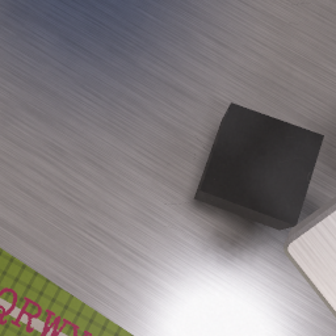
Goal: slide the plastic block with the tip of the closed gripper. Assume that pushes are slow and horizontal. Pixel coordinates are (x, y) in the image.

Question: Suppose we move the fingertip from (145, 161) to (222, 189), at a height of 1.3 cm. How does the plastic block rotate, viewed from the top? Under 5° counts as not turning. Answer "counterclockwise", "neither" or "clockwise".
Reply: counterclockwise
